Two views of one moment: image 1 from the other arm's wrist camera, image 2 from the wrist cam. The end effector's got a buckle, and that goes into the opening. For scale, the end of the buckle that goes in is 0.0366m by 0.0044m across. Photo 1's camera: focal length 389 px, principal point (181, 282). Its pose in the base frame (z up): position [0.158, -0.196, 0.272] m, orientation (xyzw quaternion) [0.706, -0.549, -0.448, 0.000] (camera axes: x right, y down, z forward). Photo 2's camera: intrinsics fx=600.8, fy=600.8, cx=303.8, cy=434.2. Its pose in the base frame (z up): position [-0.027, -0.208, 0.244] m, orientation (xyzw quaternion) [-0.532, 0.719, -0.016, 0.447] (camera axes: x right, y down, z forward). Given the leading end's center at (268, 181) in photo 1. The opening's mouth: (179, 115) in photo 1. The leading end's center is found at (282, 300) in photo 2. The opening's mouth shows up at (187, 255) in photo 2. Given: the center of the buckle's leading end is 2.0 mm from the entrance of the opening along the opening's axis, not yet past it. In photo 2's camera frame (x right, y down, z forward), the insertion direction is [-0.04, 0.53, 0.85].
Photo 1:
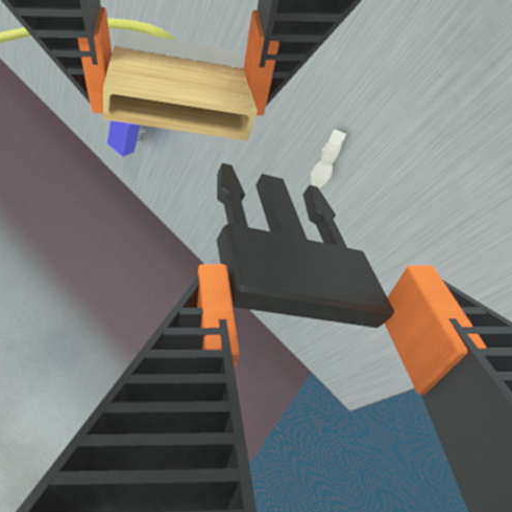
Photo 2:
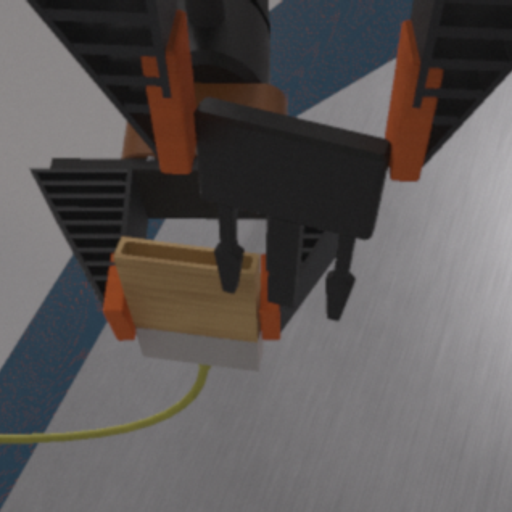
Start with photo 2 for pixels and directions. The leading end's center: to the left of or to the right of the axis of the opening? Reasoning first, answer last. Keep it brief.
Leading end at (282, 300), opening at (187, 255)
Gap along the axis ≈ 2.0 mm
Pushed straight in, it lands at (282, 306)
Its miss has a component of 90.4 px to the right
Scale that way ≈ 3.59 px/mm
Offset = 90.4 / 3.59 = 25.2 mm
=> right

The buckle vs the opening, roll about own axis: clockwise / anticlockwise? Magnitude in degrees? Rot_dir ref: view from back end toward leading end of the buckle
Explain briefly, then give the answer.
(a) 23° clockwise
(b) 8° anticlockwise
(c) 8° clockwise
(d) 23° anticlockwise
Across its leading end, its midline runs from (224, 285) to (341, 316)
Matched to the opening, that would run from (222, 291) to (342, 310)
So it's rolled about 8° clockwise
=> c

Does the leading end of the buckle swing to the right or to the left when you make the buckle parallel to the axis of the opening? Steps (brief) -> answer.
Leading end at (282, 300)
30 mm back along its center line: (288, 206)
If it were straight, that would be at (282, 205)
The difference has a component of 5.0 px to the right
At about 4.39 px/mm, that's 5.0 / 4.39 = 1.1 mm
Its back end leans asin(1.1 / 30) = 2° that way, so its leading end points to the left
=> right

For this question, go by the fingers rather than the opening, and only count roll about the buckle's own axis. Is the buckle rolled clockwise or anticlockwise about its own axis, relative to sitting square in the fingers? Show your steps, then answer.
Across its leading end, its midline runs from (224, 285) to (341, 316)
Square in the fingers, that would run from (220, 297) to (342, 304)
So it's rolled about 16° clockwise
=> clockwise

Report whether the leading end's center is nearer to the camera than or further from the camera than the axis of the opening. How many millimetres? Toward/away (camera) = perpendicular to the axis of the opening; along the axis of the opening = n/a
nearer, 22.2 mm
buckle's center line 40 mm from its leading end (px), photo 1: (303, 279)
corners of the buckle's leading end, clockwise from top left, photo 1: (221, 162), (319, 186), (311, 198), (216, 175)
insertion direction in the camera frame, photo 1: [-0.02, -0.75, 0.66]
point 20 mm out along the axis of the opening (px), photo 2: (176, 194)
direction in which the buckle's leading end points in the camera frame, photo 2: [-0.07, 0.52, 0.85]
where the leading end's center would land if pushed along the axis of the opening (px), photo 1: (267, 177)

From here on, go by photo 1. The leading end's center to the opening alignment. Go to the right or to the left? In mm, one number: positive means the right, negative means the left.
-21.2

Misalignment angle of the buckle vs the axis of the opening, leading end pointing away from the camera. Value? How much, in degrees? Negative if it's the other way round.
-1

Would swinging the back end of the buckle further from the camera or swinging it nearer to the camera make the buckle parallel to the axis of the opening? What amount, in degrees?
nearer, 1°
